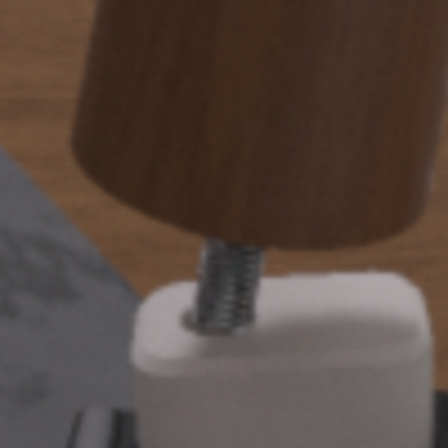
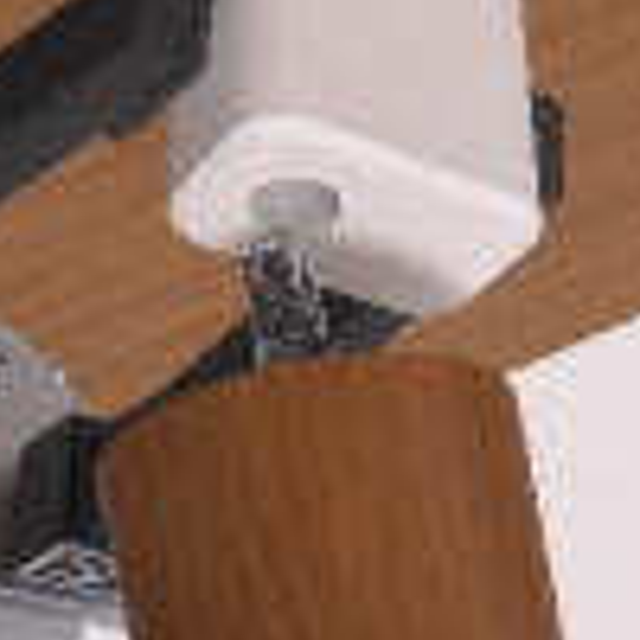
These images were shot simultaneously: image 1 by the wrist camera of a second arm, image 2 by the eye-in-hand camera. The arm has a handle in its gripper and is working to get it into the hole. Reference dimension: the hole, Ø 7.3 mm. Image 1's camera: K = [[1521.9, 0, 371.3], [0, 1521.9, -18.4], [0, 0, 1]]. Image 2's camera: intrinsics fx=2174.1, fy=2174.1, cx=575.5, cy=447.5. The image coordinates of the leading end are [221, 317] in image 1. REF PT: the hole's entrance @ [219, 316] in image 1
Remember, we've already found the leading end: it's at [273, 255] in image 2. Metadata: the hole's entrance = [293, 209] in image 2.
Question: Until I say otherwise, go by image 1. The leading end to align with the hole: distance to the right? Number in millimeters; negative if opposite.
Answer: -0.2

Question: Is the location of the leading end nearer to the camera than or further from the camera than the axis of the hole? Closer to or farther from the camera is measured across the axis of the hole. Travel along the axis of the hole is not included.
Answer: nearer

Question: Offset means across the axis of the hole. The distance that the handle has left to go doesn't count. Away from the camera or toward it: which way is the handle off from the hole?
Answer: toward

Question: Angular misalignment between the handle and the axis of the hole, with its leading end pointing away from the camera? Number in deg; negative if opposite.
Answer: 4

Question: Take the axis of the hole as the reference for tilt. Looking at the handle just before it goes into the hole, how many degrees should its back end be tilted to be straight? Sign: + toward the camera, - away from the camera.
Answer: -4°
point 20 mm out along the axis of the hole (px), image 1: [208, 121]
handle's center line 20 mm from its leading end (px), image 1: [259, 124]
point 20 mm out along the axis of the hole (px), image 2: [298, 425]
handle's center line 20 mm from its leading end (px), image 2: [319, 486]
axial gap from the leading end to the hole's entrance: 1.9 mm
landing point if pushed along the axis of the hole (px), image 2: [273, 235]
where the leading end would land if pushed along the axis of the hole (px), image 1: [222, 335]

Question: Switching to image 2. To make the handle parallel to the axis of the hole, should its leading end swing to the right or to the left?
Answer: right
